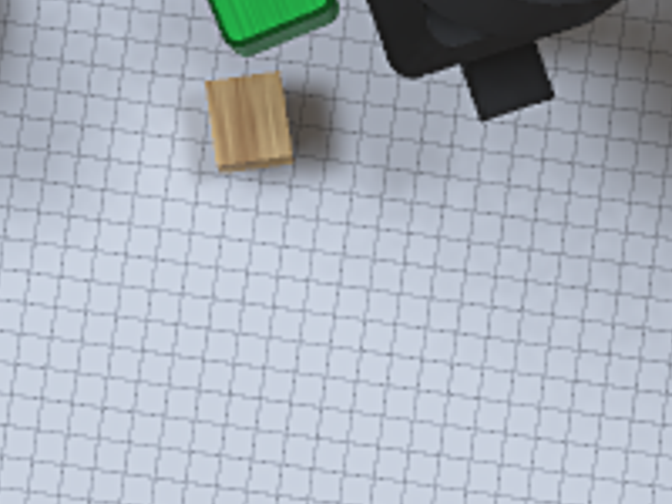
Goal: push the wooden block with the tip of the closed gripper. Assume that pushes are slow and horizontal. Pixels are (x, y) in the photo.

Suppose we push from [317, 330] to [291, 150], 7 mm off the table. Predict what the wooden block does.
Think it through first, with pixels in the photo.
In the photo, it goes mostly up.
The center of mass is at [249, 123].
The push's line passes right of the center of mass.
Pushing up, right of the center of mass, turns it counterclockwise.
Answer: It slides, and turns counterclockwise by about 30° (seen from above).
